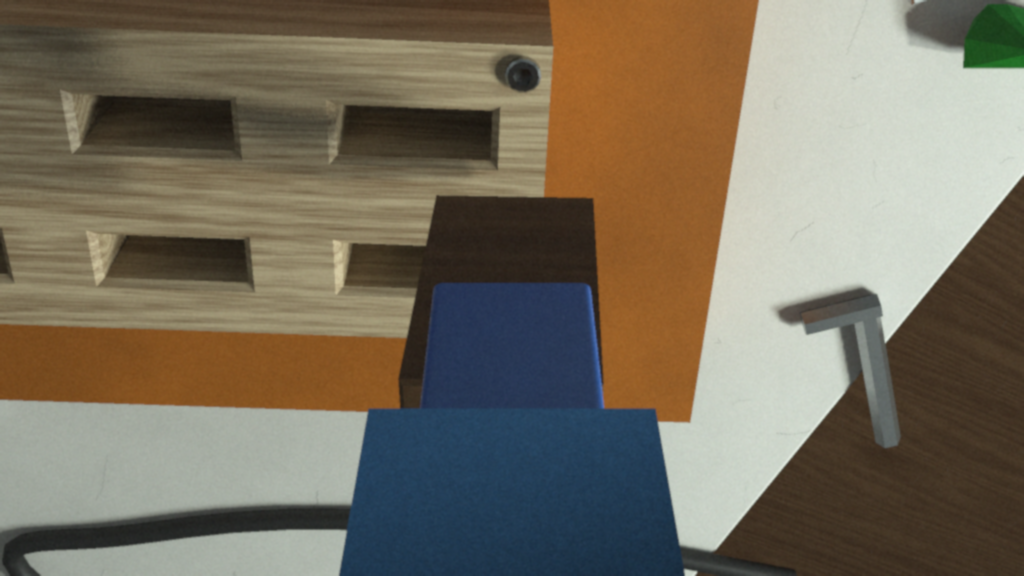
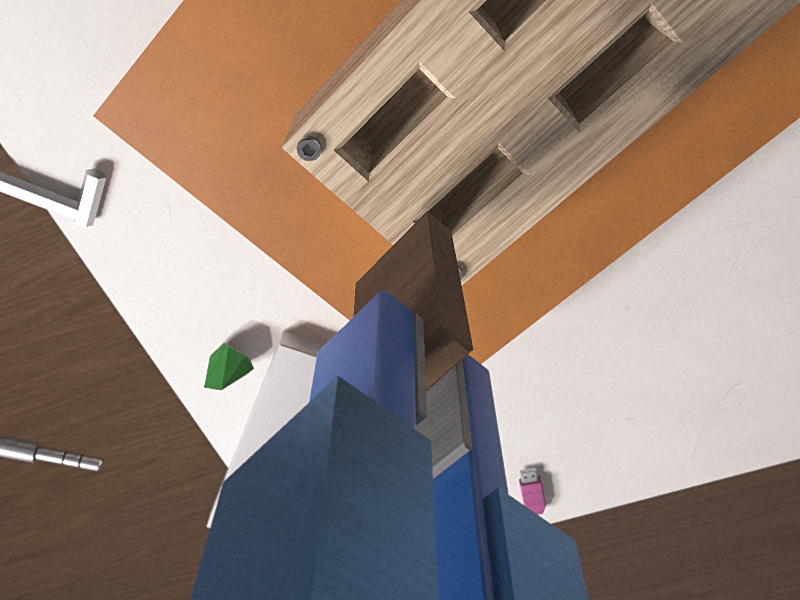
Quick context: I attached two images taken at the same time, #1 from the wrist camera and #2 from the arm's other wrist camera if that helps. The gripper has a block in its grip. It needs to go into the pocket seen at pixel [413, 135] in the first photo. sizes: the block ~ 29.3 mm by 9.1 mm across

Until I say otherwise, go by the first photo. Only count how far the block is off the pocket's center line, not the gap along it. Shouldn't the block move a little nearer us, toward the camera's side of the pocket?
Yes
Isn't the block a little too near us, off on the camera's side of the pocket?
No
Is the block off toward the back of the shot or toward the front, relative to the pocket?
Toward the back
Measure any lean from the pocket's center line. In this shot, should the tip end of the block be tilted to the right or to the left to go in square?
It should be tilted to the left.
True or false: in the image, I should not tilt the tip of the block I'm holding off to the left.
False
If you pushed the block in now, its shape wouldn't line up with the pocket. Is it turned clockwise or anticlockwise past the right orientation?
It's turned anticlockwise past it.
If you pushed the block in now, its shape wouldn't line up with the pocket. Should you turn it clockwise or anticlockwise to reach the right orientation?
Turn it clockwise.
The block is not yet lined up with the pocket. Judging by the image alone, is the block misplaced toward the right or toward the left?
Toward the right
